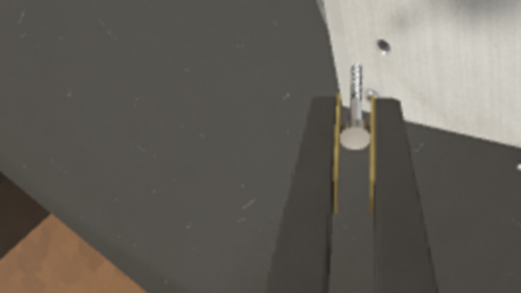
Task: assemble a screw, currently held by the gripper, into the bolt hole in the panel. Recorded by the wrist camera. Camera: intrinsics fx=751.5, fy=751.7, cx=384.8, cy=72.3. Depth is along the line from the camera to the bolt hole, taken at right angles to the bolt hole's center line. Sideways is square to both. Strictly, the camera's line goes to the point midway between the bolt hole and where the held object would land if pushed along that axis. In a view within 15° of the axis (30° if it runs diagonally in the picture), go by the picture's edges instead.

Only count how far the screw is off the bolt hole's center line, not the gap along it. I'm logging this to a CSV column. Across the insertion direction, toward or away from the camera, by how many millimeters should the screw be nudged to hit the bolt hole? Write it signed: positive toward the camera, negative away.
1.4
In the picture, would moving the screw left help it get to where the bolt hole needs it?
No
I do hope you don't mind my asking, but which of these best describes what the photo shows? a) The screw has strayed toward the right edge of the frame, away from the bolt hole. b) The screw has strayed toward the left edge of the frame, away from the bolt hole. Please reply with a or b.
b
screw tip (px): [356, 67]
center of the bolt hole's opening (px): [382, 47]
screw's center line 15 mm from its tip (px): [355, 107]
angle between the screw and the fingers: 0.0 degrees
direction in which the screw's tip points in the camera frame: [-0.01, -0.64, 0.77]
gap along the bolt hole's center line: 10.2 mm
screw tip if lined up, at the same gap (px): [364, 69]
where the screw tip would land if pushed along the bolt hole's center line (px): [375, 45]
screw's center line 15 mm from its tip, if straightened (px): [326, 102]
